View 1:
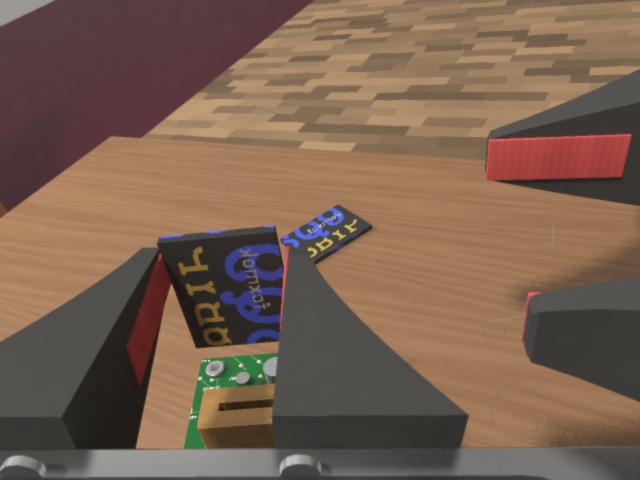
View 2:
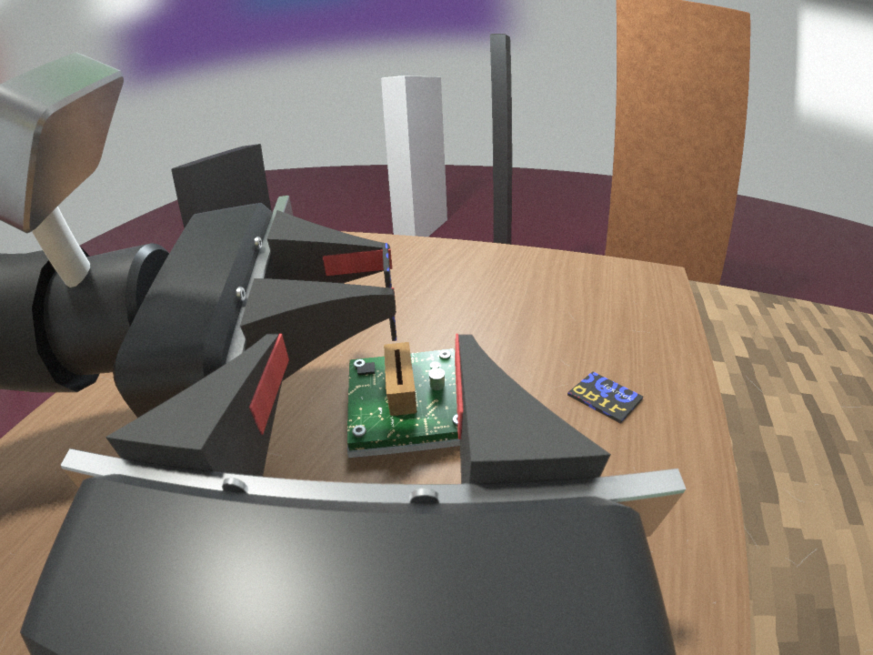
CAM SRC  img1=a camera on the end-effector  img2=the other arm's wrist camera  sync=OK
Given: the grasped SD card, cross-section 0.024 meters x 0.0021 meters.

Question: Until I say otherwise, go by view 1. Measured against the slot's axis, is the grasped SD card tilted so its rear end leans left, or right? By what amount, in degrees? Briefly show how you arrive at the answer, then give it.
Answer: Leading end at [247, 341]
30 mm back along its center line: [218, 241]
If it were straight, that would be at [218, 241]
The difference has a component of 0.0 px right
At about 5.01 px/mm, that's 0.0 / 5.01 = 0.0 mm
Its rear end leans asin(0.0 / 30) = 0° that way
Answer: 0°
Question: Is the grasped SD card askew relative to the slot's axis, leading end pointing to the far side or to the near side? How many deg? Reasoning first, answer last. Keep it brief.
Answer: If it were straight, the grasped SD card would be seen about 44° from end-on
It's seen about 44° from end-on
Its rear end leans 44 - 44 = 0°
Answer: 0°
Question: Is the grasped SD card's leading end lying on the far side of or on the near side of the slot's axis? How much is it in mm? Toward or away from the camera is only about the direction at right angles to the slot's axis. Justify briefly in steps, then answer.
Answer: View 1: leading end at [247, 341], slot at [264, 403]
View 2: leading end at [393, 323], slot at [398, 366]
Let g be the gap along the axis, d the offset away from view 1's camera, and s the offset to the right in view 1
s ≈ 0.1 mm
In view 1 it looks 14.7 mm out along the axis: 0.62 g + 0.79 d = 14.7
In view 2 it looks -0.1 mm across the axis (right is positive): 0.96 d + 0.28 s = -0.1
Solving: g = 23.9 mm, d = -0.1 mm
Answer: 0.1 mm to the near side
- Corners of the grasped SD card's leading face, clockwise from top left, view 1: [197, 342], [297, 333], [297, 340], [196, 349]
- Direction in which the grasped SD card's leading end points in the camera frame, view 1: [0.12, 0.78, 0.61]
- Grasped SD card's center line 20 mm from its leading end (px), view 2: [388, 283]
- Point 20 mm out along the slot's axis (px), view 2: [394, 331]
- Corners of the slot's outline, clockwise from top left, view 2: [394, 349], [399, 349], [403, 384], [397, 385]
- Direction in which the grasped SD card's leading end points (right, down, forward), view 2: [0.03, 0.80, 0.60]
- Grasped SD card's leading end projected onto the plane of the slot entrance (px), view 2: [398, 366]
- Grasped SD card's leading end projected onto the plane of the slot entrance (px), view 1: [265, 403]
